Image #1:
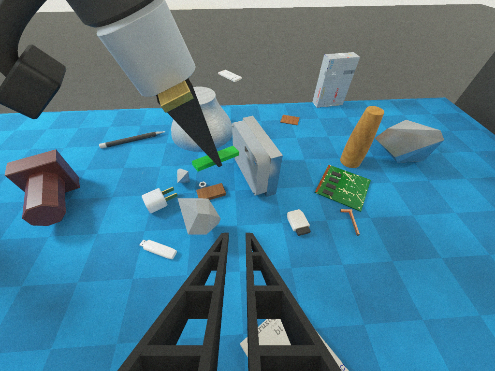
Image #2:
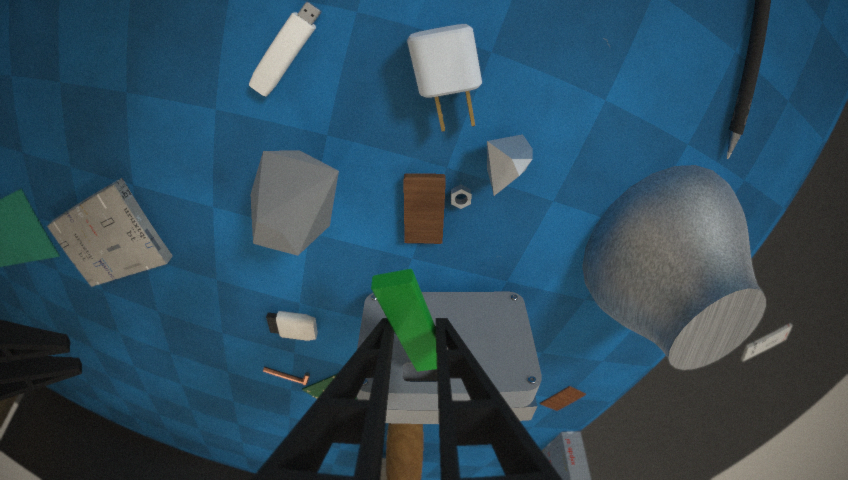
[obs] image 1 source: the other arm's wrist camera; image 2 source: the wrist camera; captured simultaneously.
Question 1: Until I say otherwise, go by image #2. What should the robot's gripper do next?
Swing the held workpiece's tail end 14° to the right and 5° further from the camera, pivoting on its tip. Shift the held workpiece 4.6 mm to the left and 4.2 mm further from the camera. Then push it straight in.

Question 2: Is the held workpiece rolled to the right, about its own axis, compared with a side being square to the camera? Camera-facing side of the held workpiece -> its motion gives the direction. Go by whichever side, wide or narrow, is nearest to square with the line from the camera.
no
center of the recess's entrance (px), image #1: (247, 152)
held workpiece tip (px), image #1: (236, 150)
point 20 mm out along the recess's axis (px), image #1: (232, 156)
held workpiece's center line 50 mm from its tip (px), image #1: (200, 164)
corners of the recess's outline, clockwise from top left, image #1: (244, 145), (250, 154), (249, 160), (244, 151)
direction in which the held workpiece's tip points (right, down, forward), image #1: [0.81, -0.39, 0.44]
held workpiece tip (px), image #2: (431, 363)
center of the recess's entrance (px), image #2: (421, 372)
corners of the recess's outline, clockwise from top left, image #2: (403, 363), (440, 363), (440, 380), (402, 380)
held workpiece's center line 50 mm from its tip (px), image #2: (398, 293)
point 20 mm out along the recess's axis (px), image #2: (421, 347)
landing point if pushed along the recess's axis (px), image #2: (431, 379)
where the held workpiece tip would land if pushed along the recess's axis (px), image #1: (245, 147)

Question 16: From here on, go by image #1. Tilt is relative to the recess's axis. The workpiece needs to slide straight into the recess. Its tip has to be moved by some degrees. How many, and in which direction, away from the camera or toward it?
14 degrees, toward the camera.

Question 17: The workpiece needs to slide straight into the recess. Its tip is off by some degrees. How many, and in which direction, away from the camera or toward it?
14 degrees, away from the camera.
